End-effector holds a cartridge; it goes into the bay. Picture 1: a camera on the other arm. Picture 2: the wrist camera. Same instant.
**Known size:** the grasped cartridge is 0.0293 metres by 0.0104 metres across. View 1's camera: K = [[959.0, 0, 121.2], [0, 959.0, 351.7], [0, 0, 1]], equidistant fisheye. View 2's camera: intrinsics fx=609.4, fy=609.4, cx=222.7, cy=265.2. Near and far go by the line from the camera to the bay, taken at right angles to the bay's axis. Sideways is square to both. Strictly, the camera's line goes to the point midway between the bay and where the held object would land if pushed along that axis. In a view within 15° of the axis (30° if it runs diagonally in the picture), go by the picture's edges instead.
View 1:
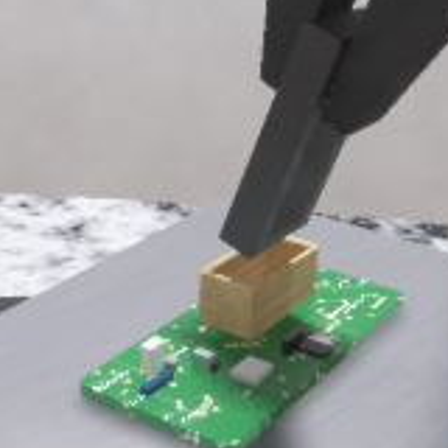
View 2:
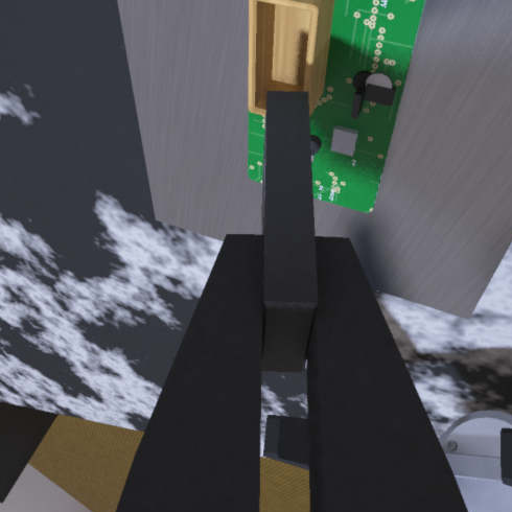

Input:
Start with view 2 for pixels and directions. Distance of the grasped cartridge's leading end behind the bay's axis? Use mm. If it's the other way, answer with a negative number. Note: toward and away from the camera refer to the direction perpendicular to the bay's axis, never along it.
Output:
8.0
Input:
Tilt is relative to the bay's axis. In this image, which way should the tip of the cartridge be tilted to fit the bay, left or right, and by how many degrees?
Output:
Right, 19.4 degrees
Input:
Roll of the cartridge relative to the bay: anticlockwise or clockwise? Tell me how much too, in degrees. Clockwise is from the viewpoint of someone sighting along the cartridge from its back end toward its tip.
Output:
clockwise, 0.9 degrees
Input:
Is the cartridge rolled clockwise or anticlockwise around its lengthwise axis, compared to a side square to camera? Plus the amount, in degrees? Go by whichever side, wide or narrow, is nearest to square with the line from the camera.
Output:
clockwise, 4.1 degrees
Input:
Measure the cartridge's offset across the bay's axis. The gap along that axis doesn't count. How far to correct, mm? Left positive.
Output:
10.4 mm
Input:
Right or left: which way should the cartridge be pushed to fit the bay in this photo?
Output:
It should be pushed to the left.
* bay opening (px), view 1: (261, 256)
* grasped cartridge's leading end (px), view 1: (263, 232)
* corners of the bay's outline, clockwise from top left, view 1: (208, 269), (269, 232), (311, 244), (252, 283)
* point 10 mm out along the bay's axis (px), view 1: (263, 224)
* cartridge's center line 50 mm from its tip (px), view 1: (331, 72)
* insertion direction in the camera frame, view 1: [0.01, 0.87, 0.50]
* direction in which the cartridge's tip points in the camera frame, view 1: [-0.25, 0.70, 0.67]
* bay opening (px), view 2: (279, 65)
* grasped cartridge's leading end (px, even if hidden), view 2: (283, 133)
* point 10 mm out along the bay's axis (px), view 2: (265, 86)
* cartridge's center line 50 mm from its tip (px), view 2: (285, 287)
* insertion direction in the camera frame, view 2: [0.40, -0.74, 0.54]
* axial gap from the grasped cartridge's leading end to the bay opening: 13.0 mm
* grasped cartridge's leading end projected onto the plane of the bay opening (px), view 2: (299, 105)
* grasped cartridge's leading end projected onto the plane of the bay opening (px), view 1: (260, 276)
